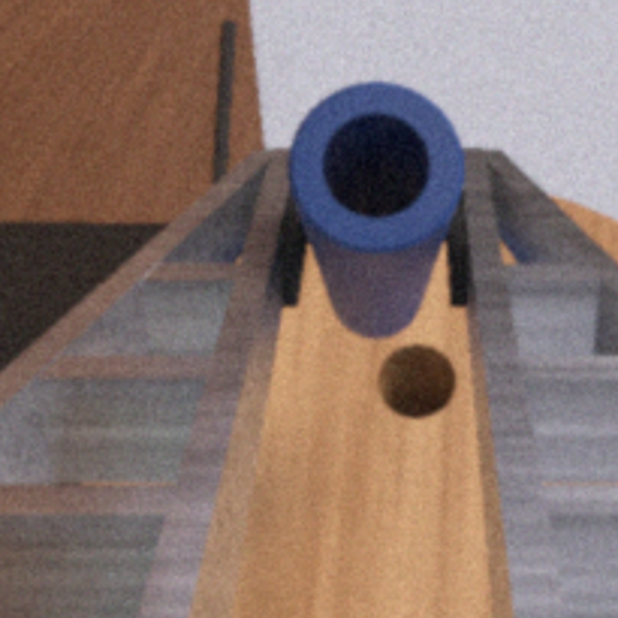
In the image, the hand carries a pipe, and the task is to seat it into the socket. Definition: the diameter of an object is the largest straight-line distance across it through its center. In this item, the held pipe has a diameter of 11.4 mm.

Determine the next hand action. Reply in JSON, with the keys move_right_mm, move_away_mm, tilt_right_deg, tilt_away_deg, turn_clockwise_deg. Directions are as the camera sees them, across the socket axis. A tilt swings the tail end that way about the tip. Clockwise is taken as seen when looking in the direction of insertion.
{"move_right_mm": 3.7, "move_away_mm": 4.7, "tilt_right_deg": -2, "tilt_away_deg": 19, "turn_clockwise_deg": 0}
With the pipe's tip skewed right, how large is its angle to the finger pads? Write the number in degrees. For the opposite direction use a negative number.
-1
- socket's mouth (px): [416, 380]
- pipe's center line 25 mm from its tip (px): [376, 262]
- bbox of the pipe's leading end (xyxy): [330, 246, 422, 338]
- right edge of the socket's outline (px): [455, 374]
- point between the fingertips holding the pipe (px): [378, 175]
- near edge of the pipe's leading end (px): [382, 338]
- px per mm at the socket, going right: 6.4
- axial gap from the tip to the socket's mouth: 43.0 mm
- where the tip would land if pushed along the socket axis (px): [397, 412]
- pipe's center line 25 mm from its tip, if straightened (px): [357, 187]
